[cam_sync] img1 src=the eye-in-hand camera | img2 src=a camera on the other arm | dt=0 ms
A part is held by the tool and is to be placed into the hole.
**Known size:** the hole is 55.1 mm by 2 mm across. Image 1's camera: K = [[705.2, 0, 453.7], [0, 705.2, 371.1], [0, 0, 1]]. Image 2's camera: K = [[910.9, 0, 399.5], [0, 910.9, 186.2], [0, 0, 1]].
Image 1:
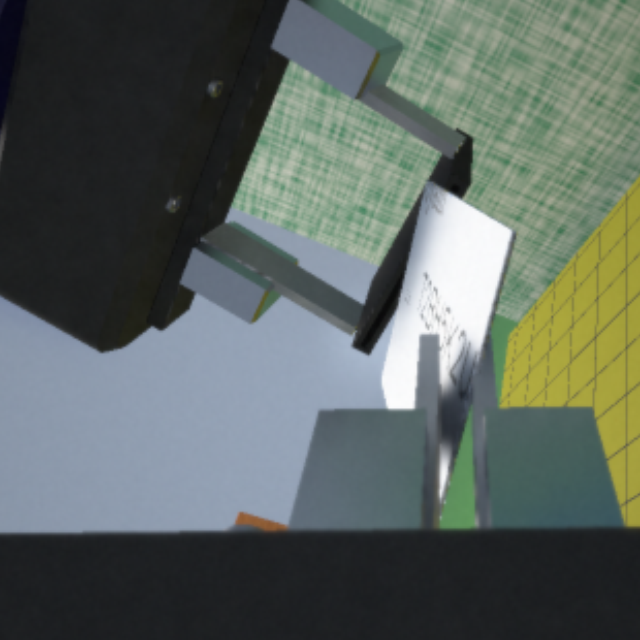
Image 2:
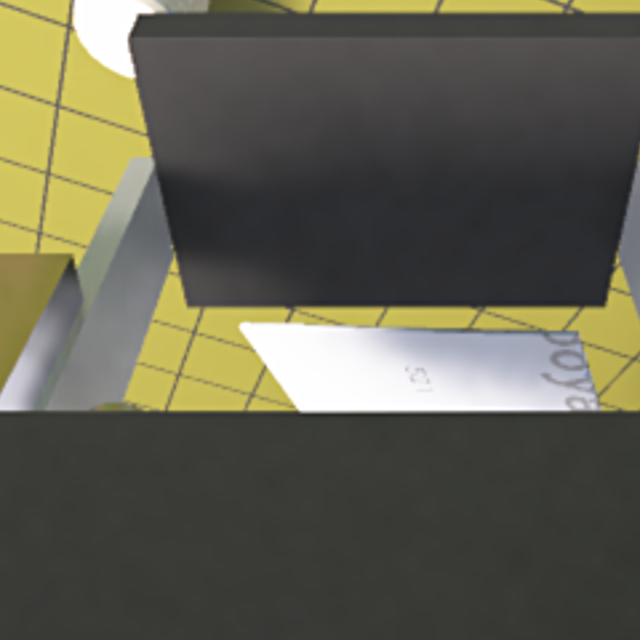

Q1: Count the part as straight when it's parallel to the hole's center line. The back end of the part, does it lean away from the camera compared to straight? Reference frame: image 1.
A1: No
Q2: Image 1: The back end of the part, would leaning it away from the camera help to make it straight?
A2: Yes
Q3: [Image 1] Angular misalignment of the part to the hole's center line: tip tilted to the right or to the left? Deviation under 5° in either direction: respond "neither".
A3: Left
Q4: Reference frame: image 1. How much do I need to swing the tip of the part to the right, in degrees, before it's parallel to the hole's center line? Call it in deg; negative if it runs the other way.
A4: +8.6
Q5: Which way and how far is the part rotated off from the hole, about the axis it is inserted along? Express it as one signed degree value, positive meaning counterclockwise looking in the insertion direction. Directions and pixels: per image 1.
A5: +14.6°
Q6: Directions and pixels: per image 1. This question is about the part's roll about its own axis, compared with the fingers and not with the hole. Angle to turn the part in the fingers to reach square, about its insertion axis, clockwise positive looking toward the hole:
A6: -14.8°
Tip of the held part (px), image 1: [404, 284]
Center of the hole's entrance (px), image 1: [406, 272]
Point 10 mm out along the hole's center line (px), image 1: [403, 288]
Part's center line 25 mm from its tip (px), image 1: [416, 308]
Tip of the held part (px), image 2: [396, 328]
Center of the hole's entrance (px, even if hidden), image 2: [396, 294]
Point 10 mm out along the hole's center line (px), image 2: [396, 340]
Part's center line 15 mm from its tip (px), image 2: [425, 381]
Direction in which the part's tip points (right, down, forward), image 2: [-0.30, -0.68, -0.67]
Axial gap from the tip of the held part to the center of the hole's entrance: 7.5 mm
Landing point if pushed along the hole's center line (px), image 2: [396, 294]
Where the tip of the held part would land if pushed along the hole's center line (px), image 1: [407, 272]
